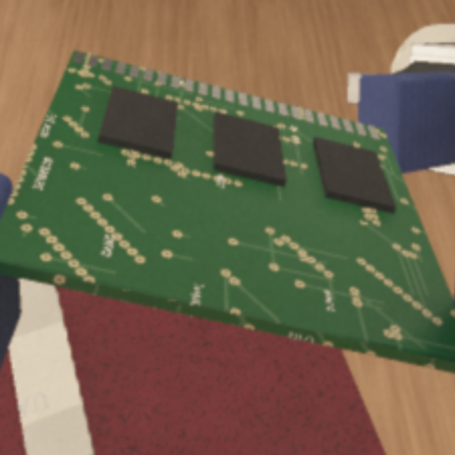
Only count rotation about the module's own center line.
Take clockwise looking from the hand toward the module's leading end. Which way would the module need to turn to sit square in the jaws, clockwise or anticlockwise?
anticlockwise
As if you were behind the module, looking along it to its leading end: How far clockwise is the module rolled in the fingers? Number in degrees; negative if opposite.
16.1
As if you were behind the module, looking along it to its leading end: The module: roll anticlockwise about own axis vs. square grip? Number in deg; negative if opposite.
-16.1
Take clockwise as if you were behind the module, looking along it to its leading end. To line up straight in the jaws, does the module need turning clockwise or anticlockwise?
anticlockwise
